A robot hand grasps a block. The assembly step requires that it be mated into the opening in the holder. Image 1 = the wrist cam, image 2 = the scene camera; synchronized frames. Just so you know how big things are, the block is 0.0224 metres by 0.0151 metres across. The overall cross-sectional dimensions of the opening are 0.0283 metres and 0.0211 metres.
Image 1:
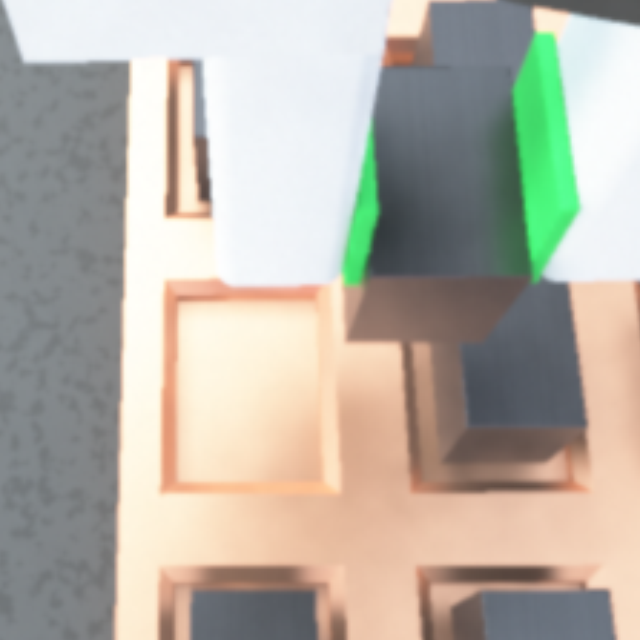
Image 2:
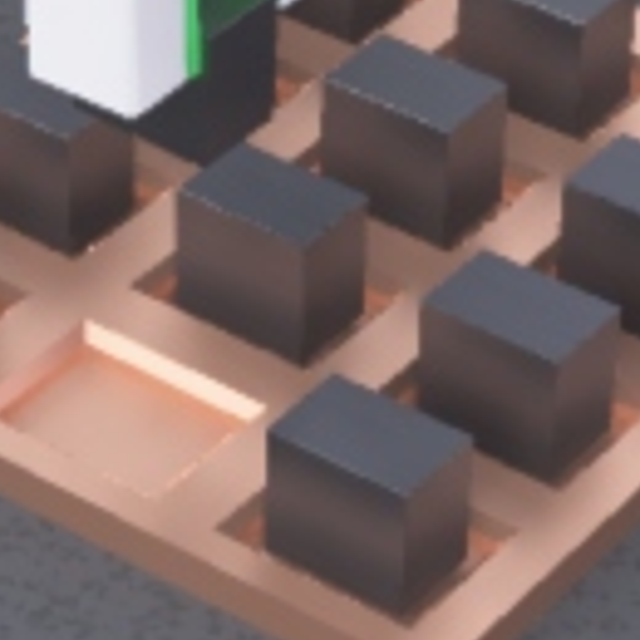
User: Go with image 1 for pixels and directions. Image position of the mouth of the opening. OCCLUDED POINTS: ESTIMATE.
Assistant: (248, 381)

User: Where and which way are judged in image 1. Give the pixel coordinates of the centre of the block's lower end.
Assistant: (406, 249)

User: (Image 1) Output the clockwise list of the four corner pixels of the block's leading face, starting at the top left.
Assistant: (335, 160), (465, 159), (482, 343), (344, 343)

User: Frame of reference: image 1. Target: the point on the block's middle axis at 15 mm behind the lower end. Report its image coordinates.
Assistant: (430, 194)

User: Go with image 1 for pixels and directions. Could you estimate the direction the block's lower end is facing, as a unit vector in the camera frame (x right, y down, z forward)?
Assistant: [0.01, 0.35, 0.94]

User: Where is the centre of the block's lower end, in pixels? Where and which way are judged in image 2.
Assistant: (172, 114)

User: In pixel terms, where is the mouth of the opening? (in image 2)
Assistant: (118, 407)

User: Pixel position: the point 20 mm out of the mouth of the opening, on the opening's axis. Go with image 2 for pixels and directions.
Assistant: (117, 292)

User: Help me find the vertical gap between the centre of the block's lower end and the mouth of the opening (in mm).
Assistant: 37

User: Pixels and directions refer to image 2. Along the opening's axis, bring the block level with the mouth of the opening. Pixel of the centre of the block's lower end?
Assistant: (172, 332)

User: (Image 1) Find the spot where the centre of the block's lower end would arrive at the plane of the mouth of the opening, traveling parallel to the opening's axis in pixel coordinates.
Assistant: (370, 351)

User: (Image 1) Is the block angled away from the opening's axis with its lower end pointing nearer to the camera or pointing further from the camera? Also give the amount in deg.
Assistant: 1 degree further

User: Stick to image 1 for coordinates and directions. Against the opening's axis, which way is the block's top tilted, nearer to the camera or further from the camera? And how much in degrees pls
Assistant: 1 degree nearer

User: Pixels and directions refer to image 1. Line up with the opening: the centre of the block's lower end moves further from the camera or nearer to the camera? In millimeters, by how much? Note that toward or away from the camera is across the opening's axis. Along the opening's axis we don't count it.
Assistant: 8 mm nearer

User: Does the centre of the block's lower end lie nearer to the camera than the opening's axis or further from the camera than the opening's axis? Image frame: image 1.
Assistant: Further

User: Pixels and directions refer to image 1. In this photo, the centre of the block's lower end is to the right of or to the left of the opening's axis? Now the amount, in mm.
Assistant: 16 mm right
